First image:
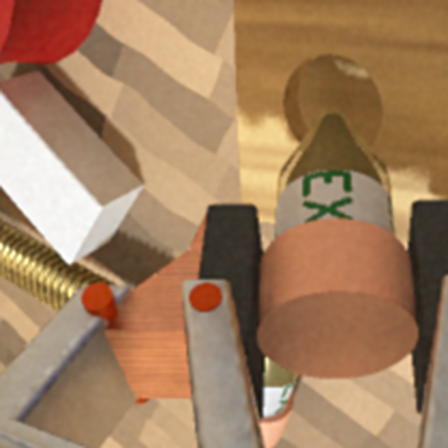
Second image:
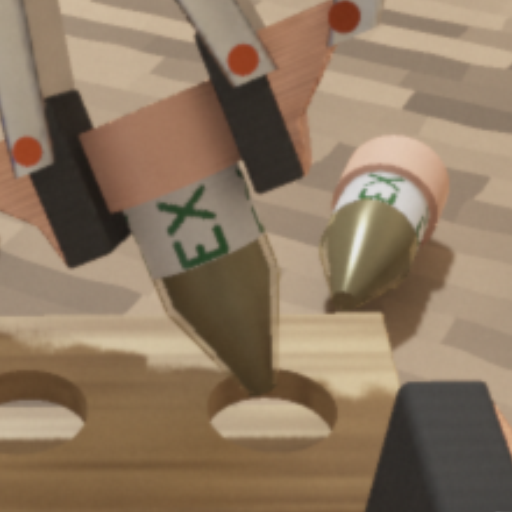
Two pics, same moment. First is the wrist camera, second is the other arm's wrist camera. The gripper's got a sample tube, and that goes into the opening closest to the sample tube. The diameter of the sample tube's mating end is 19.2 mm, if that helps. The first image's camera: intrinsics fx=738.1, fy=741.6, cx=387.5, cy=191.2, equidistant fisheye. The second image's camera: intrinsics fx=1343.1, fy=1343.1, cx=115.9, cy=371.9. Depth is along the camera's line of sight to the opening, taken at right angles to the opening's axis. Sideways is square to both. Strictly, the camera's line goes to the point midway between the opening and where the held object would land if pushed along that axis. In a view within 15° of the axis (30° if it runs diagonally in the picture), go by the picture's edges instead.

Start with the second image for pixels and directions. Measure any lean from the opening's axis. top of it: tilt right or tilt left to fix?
right
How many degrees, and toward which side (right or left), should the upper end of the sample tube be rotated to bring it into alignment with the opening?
25° to the right
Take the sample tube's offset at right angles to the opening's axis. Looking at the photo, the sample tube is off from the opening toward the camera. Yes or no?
No
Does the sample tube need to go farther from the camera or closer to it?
Closer to the camera, by 1.1 mm.
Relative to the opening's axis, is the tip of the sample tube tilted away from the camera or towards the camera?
towards
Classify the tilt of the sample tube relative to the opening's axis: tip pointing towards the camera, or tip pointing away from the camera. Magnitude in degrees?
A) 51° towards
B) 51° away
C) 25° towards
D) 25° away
C
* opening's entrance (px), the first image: [331, 108]
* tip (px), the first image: [332, 119]
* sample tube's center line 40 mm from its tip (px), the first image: [336, 293]
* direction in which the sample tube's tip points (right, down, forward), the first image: [-0.07, -0.71, 0.70]
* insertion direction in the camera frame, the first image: [0.34, -0.32, 0.88]
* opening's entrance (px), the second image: [271, 409]
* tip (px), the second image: [263, 390]
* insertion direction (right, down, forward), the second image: [0.01, 0.78, 0.63]
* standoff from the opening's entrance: 2.7 mm
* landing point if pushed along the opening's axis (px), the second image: [262, 403]
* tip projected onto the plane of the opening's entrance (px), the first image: [338, 115]
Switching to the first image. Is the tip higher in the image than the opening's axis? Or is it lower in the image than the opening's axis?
lower
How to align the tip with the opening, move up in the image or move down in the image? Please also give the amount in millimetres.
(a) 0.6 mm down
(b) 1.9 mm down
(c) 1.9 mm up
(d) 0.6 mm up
c
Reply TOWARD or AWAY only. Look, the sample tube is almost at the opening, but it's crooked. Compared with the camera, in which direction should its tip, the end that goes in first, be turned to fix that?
TOWARD
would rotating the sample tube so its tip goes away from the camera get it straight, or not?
no
